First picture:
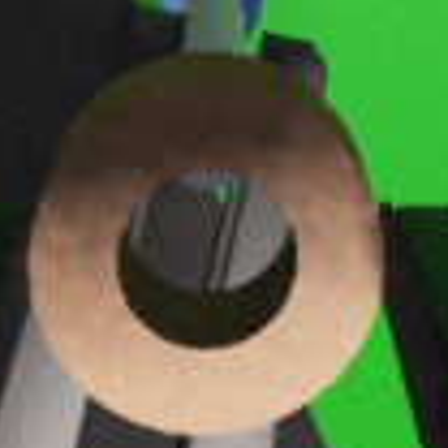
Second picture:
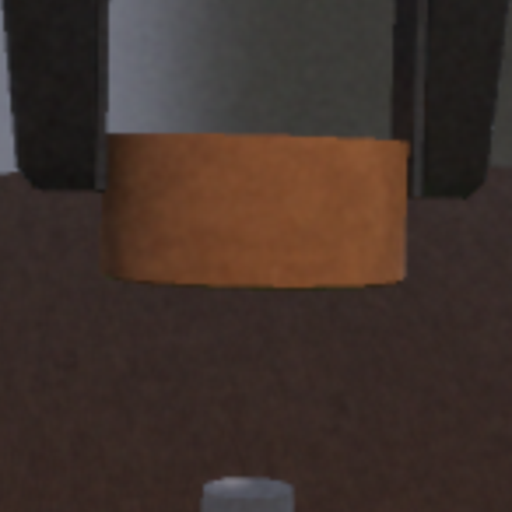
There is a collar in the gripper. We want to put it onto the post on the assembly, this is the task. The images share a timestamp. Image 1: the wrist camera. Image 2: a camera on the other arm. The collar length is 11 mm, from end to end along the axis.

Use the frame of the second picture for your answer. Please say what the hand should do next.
It's lined up and straight, so slide it straight on.

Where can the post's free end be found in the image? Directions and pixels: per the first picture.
x=209, y=147

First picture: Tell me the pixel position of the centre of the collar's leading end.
x=208, y=210

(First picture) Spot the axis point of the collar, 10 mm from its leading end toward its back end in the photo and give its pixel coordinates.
x=207, y=255

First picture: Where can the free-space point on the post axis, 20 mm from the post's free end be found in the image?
x=208, y=222

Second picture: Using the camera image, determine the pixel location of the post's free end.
x=248, y=488

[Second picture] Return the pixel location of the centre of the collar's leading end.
x=252, y=277

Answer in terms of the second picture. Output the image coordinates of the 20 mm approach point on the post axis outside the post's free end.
x=253, y=241

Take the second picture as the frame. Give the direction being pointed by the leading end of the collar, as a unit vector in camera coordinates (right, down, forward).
[-0.03, 1.00, 0.06]

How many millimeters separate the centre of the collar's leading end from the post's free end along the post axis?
17.1 mm

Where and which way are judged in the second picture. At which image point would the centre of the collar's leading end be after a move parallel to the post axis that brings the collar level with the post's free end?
x=248, y=488

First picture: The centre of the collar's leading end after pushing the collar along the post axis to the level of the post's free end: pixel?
x=209, y=147
